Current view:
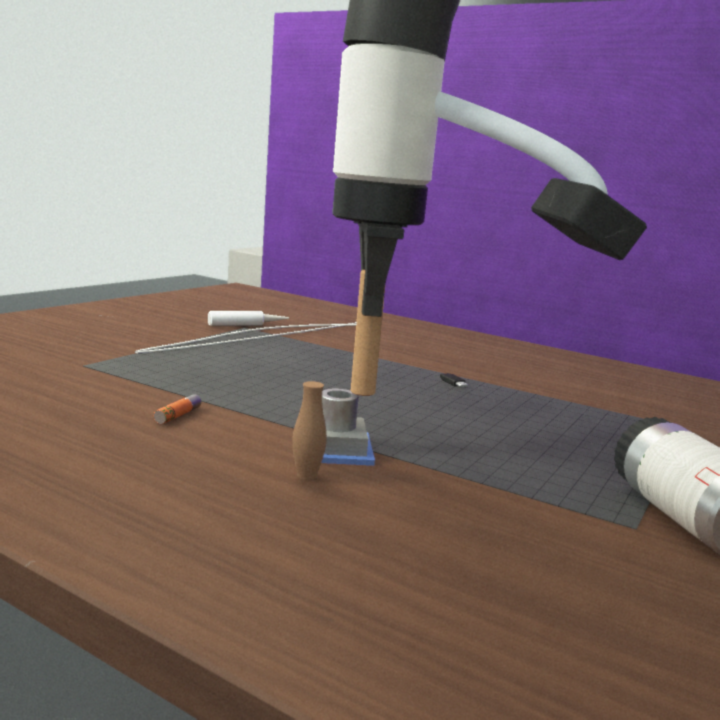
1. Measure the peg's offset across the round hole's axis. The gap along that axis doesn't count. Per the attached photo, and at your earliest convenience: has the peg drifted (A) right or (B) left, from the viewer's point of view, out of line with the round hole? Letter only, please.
A
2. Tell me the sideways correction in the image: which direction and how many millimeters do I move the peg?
Left, 15 mm
